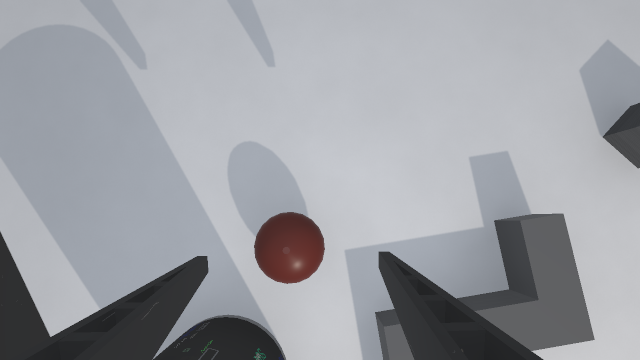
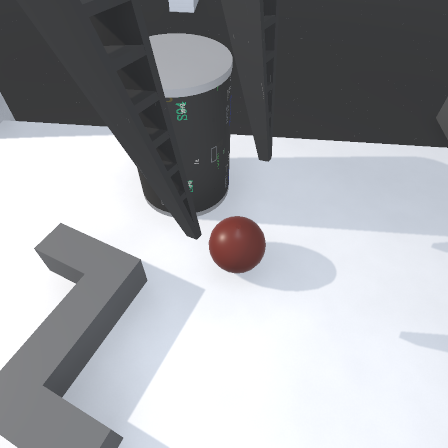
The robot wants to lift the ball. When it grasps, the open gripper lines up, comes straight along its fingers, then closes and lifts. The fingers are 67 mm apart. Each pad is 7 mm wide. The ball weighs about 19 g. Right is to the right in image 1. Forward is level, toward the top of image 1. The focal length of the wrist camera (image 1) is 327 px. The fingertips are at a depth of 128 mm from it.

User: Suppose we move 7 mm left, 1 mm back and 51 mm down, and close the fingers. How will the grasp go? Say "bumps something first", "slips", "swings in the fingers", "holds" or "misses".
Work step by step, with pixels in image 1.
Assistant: Open fingertips: [226, 252] and [349, 249]
Their height above the table: 23 mm
Way in: clear.
The fingers overlap it by 15 mm from their tips.
Width at the pads: 37 mm
Once gripped, the pads press on it about 10° from head-on.
Weight: about 19 g
Center of mass: [289, 247]
The pads can hold that.
Answer: holds

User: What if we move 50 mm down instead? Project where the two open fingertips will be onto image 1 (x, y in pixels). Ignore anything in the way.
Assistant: [238, 251] and [361, 248]

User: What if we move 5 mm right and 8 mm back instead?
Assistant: [220, 283] and [392, 279]

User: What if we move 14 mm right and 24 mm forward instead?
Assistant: [245, 202] and [411, 198]

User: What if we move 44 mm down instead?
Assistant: [236, 252] and [363, 249]

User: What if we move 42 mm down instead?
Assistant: [234, 252] and [363, 249]

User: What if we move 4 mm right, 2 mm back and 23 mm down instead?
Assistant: [232, 260] and [377, 257]

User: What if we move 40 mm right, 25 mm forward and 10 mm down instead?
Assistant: [311, 202] and [465, 198]
